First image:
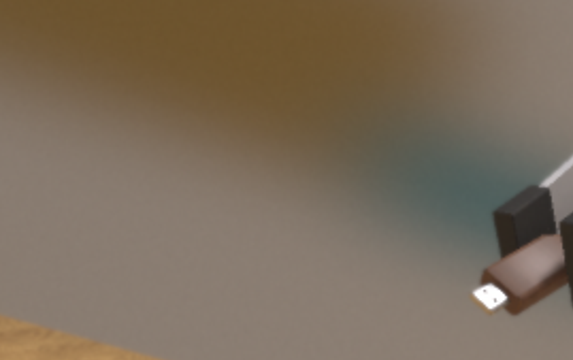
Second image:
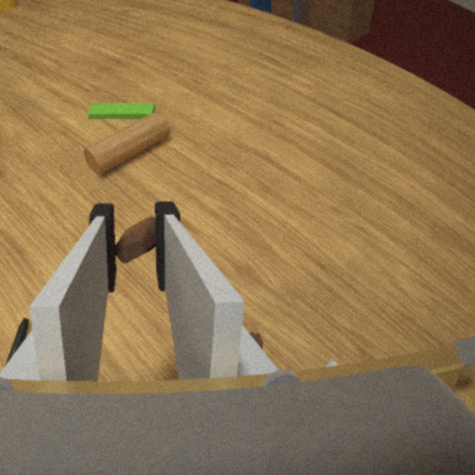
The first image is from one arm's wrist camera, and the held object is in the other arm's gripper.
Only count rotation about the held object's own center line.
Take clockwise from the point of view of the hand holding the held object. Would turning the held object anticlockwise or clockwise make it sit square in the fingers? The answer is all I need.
Clockwise

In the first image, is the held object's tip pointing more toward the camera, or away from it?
Toward

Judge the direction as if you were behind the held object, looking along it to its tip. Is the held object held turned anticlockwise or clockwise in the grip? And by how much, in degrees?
Anticlockwise, 29 degrees

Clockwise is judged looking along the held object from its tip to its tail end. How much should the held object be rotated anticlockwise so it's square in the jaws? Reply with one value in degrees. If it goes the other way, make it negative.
29
